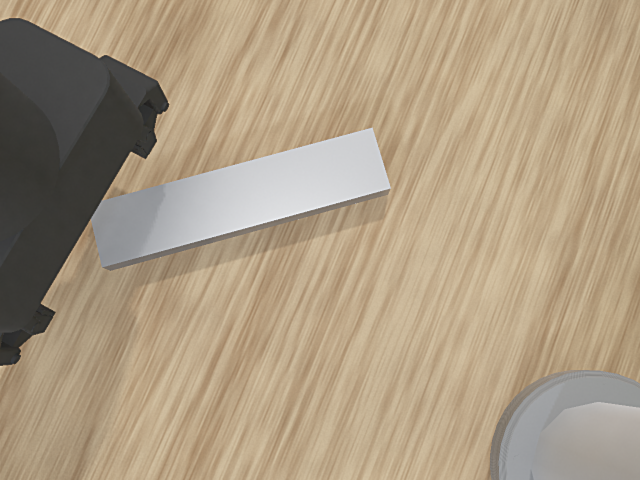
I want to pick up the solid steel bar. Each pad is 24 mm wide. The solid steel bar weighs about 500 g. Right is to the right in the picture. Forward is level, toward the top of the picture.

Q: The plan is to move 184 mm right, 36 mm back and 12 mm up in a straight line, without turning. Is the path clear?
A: Yes
